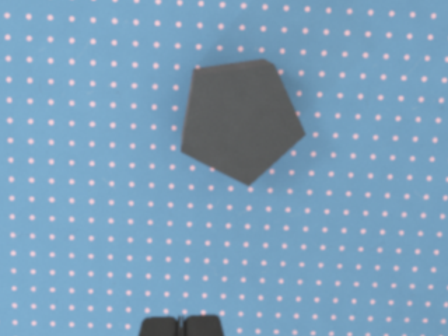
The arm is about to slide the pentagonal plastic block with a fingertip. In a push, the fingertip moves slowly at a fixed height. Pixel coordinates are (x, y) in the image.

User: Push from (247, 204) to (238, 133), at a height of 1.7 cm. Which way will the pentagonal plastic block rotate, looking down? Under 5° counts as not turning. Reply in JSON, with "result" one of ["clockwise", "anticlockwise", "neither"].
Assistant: {"result": "neither"}
